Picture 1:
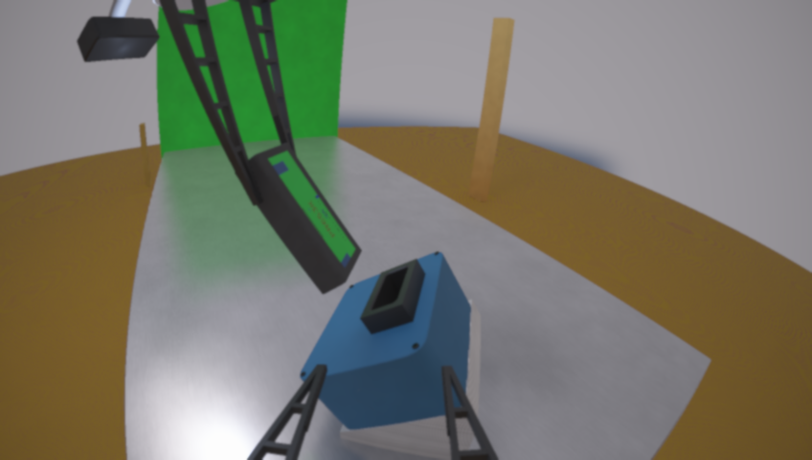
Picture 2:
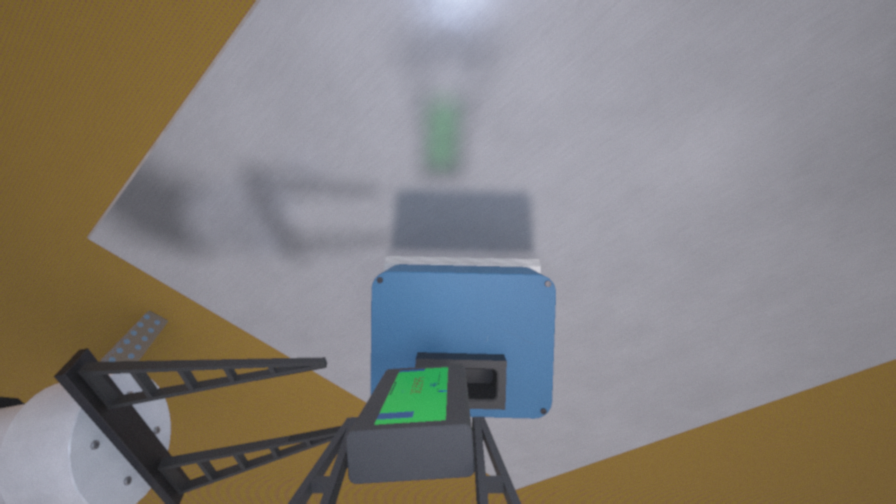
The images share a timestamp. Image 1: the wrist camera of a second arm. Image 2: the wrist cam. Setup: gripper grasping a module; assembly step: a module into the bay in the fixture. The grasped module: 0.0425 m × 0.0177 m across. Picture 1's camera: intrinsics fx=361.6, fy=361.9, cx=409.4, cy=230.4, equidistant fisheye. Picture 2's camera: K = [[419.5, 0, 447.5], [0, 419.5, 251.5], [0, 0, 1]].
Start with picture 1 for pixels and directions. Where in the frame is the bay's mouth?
(390, 286)
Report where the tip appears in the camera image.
(343, 271)
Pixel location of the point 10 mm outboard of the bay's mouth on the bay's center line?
(382, 274)
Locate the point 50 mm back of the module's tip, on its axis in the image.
(292, 201)
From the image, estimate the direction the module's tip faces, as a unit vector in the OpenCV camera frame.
[0.53, 0.80, 0.26]
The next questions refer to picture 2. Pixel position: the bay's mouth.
(460, 384)
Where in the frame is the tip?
(425, 383)
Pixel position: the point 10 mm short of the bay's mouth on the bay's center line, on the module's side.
(460, 390)
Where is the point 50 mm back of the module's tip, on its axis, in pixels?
(417, 419)
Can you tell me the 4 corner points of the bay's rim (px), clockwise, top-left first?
(424, 368), (497, 370), (496, 400), (424, 398)
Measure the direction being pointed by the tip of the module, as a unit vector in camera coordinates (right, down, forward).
[0.01, 0.02, 1.00]
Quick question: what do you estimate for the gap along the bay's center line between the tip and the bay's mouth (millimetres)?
28.6 mm
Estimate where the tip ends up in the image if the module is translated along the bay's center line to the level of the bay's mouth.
(429, 365)
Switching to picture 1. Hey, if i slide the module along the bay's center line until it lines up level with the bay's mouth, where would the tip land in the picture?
(368, 308)
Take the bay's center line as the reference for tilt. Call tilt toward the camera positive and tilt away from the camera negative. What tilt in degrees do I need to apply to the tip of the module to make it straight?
-2°
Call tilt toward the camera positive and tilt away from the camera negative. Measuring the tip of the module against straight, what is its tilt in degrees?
+2°
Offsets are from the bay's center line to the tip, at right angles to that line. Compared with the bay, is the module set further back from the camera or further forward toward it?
Further forward
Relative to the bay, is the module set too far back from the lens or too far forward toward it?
Too far forward toward the lens, 10.8 mm.
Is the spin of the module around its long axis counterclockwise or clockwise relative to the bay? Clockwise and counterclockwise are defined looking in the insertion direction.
counterclockwise
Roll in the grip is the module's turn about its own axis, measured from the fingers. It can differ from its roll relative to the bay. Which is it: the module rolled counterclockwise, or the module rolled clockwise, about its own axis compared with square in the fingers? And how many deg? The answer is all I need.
counterclockwise, 3°
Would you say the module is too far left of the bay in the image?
Yes
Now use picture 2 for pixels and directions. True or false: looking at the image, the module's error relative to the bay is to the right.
False
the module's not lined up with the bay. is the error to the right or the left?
to the left
